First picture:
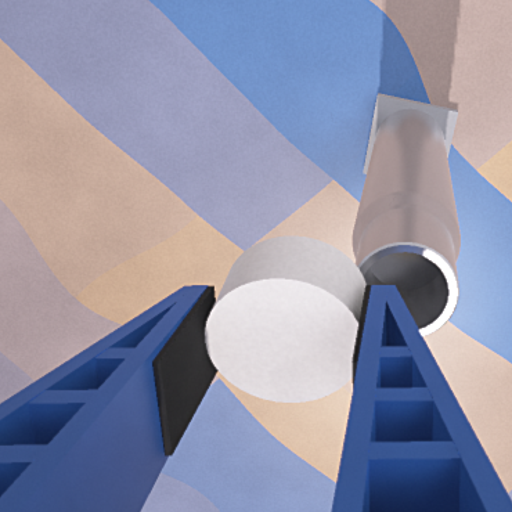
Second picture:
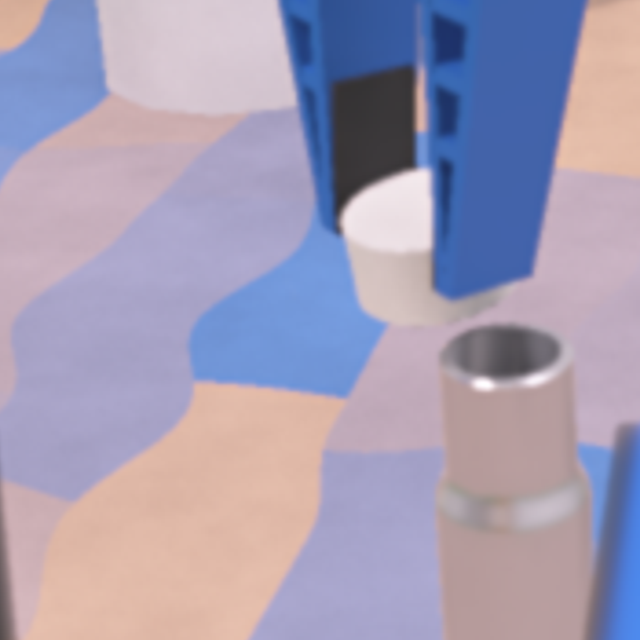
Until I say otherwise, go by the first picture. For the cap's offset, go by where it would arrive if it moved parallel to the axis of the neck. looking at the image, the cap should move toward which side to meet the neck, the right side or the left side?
the right side
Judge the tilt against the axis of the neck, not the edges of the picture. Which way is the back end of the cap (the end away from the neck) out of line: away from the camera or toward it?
Away from the camera
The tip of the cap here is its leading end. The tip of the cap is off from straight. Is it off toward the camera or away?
toward
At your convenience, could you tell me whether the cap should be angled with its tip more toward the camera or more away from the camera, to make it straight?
Away
